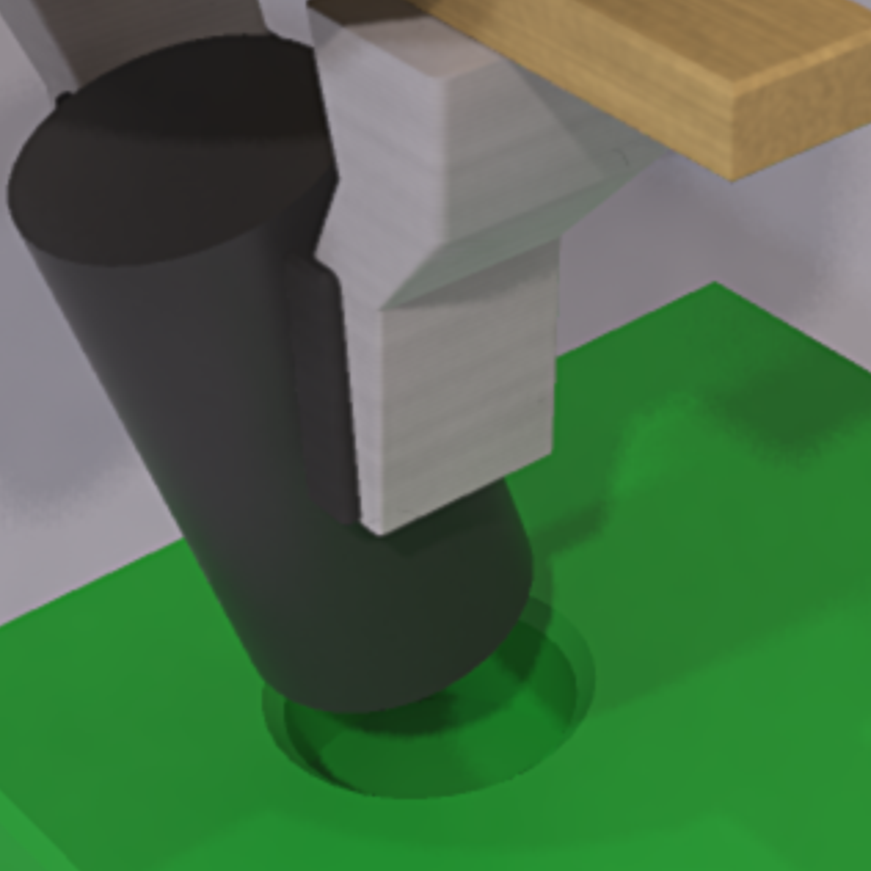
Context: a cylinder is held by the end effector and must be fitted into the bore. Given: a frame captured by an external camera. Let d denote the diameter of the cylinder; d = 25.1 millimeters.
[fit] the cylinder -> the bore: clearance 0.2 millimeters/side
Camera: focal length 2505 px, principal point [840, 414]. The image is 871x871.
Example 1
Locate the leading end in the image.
[388, 593]
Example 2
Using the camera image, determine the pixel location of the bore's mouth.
[430, 683]
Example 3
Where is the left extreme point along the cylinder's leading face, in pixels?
[244, 631]
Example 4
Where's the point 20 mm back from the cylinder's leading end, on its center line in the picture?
[312, 430]
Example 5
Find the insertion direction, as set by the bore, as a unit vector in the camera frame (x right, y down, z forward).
[-0.02, 0.82, 0.58]
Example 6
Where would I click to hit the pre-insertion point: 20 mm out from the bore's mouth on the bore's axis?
[413, 500]
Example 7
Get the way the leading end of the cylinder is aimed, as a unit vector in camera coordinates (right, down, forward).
[0.17, 0.69, 0.70]
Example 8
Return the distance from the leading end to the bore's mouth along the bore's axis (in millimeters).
11.6 mm
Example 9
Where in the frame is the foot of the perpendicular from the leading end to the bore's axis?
[420, 579]
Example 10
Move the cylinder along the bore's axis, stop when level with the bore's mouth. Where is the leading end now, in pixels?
[399, 697]
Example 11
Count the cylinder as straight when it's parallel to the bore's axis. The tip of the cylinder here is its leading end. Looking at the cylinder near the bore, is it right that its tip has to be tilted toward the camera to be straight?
Yes
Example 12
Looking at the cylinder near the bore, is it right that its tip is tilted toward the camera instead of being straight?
No
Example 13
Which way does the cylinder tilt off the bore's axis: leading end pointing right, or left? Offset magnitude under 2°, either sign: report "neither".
Right
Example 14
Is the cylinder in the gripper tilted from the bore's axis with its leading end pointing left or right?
Right
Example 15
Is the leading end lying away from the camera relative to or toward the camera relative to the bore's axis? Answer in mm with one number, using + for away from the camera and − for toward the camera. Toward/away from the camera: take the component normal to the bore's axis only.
-1.4
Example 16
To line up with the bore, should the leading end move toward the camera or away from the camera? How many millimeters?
Away, 1.4 mm
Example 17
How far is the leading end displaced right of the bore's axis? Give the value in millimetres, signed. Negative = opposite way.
-2.7
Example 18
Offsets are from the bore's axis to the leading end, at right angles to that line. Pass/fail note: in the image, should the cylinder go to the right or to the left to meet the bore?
To the right
